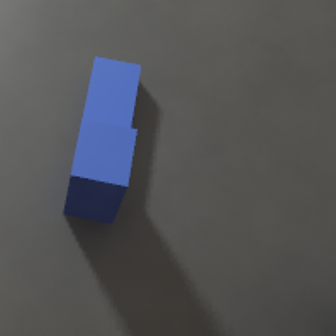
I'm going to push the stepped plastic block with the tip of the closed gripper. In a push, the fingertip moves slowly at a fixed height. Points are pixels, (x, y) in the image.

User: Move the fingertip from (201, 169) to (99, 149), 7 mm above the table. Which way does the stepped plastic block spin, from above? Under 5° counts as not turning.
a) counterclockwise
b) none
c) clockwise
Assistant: a
